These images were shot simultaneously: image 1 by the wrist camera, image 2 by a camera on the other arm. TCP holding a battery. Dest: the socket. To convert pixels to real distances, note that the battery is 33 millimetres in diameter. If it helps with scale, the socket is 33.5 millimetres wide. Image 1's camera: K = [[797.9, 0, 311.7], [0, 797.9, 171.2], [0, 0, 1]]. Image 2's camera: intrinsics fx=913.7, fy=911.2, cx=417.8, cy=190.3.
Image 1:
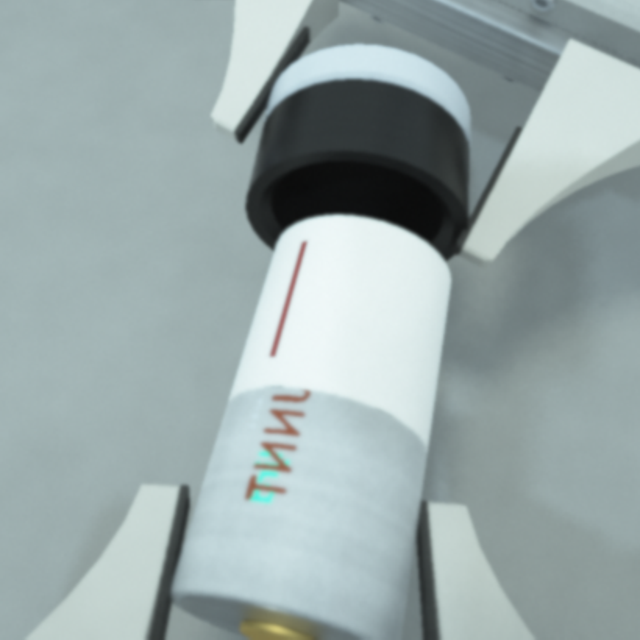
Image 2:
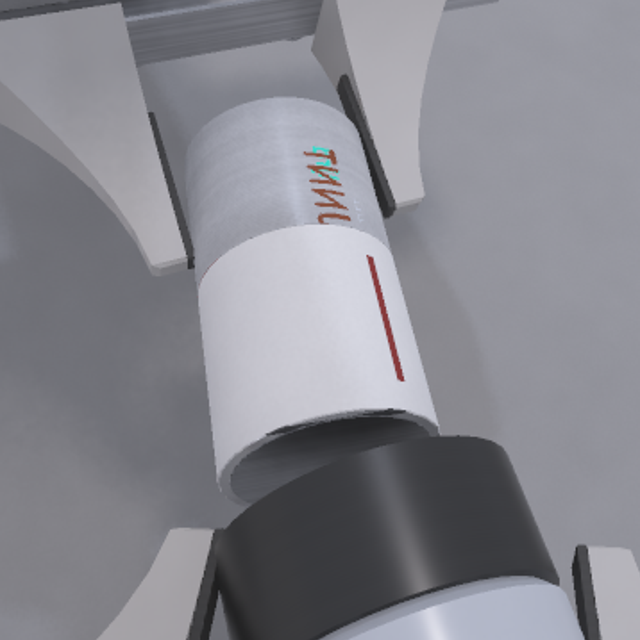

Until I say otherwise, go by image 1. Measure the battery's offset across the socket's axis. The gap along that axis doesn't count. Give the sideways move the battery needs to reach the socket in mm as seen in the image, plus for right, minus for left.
-2 mm

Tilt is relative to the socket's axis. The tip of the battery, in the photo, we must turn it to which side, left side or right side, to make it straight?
left

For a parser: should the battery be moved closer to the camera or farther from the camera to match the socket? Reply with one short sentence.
It should be moved closer to the camera.
